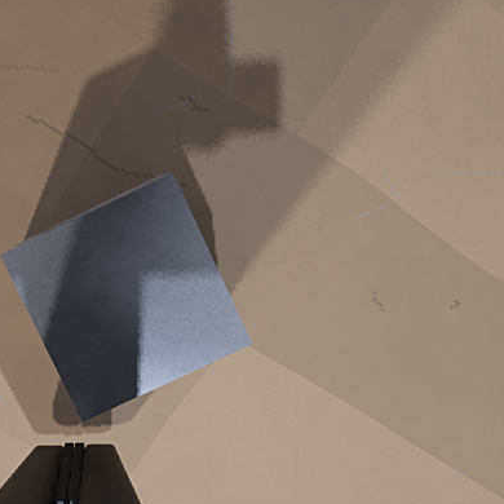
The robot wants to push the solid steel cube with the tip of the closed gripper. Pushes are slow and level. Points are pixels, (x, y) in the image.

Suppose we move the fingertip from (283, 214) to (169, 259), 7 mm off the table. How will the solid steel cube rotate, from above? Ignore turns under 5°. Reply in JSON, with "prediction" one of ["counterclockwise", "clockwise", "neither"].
{"prediction": "neither"}
